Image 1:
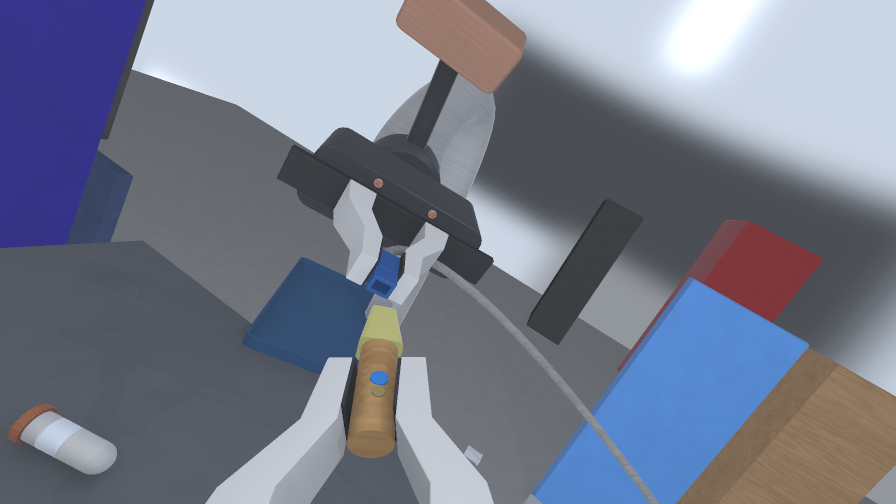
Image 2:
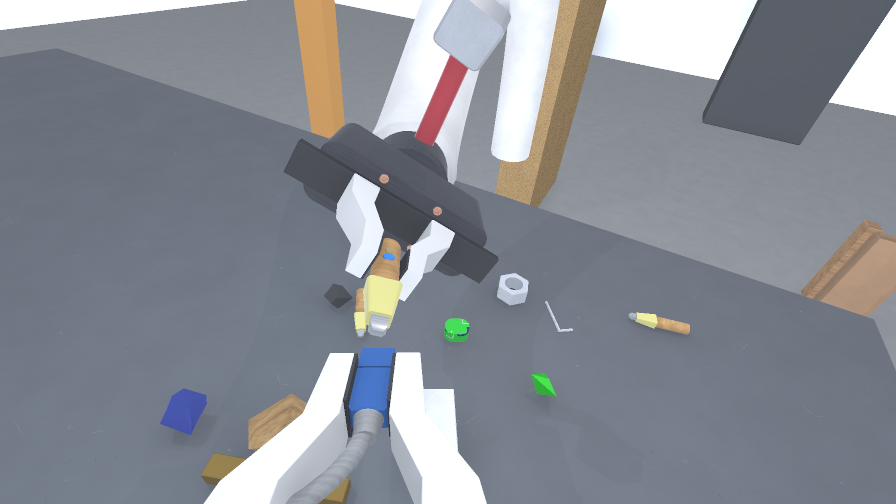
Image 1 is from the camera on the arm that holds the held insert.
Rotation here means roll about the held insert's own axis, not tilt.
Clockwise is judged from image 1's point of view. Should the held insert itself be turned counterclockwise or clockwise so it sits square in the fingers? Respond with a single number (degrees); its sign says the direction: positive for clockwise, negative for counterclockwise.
-15.1
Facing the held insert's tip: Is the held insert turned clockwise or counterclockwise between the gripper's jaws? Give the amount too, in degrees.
counterclockwise, 15.1°
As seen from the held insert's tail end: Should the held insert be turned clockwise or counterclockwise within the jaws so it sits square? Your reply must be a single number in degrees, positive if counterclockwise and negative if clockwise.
15.1
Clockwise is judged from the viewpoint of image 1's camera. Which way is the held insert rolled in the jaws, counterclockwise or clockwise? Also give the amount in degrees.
clockwise, 15.1°
